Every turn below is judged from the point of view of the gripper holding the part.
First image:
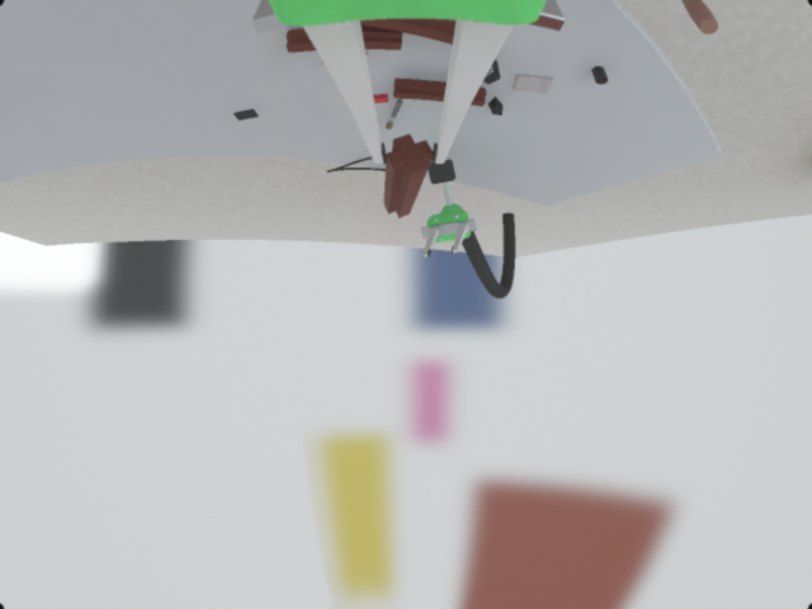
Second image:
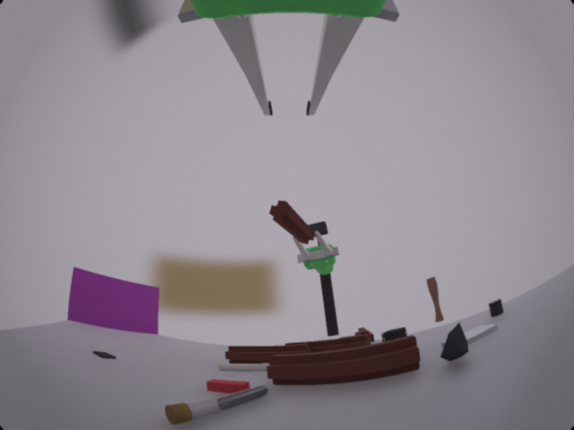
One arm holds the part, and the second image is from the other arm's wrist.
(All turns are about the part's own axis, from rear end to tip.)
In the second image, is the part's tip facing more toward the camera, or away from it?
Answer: Toward
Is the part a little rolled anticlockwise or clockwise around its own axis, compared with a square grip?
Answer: Anticlockwise
